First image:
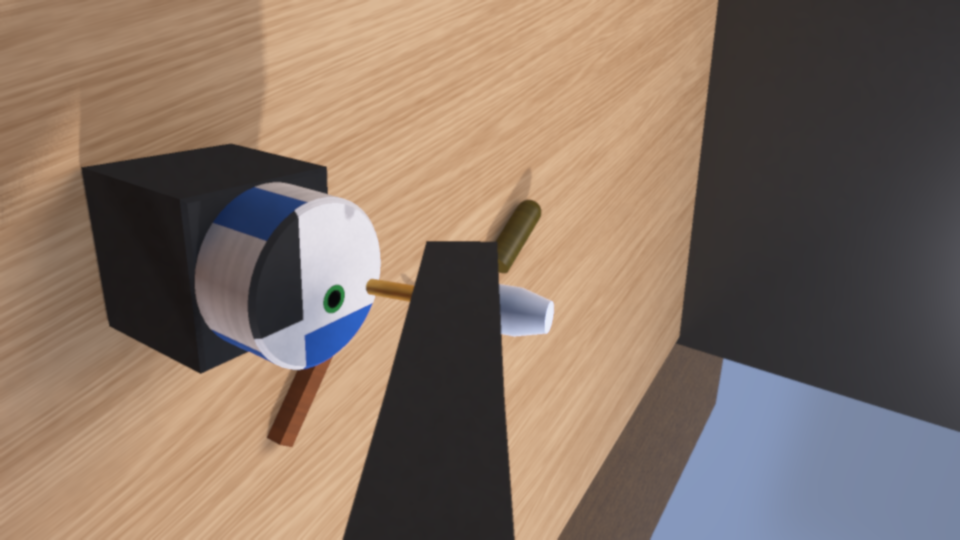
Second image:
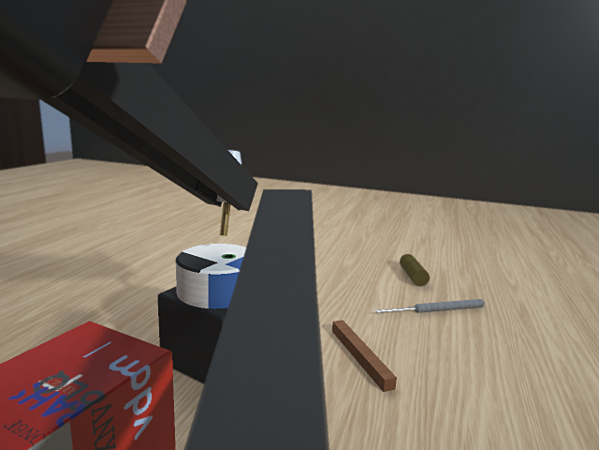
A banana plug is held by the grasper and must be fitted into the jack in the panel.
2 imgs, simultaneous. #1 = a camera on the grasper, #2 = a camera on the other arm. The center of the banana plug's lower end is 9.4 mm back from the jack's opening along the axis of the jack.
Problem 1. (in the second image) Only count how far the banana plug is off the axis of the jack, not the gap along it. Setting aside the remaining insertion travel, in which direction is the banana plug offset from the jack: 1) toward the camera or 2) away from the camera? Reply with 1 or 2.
2

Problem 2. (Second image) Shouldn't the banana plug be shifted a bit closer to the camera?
Yes

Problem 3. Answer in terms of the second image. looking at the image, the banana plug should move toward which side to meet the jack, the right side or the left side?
the right side

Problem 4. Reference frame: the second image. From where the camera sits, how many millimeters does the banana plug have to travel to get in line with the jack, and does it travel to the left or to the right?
2.8 mm, to the right

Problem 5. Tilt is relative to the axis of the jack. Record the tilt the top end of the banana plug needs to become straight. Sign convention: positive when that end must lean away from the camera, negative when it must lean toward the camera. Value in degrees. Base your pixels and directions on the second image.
-11.1°

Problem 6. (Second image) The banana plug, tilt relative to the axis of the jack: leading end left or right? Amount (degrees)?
Left, 6.2°

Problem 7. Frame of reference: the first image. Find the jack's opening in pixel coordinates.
[334, 299]

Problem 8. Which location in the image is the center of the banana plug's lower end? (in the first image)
[368, 286]

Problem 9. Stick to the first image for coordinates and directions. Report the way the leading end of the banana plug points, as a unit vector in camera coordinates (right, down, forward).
[-0.93, -0.15, 0.33]

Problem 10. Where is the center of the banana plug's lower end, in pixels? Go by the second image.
[223, 236]

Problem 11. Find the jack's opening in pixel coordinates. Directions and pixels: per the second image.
[228, 256]

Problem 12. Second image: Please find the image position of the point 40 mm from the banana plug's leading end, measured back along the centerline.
[231, 160]

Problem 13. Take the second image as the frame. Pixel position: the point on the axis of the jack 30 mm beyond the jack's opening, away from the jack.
[228, 200]

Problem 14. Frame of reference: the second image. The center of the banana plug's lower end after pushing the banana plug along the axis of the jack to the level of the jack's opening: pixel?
[223, 253]

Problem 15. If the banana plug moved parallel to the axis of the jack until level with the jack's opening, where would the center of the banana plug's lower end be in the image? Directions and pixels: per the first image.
[339, 276]
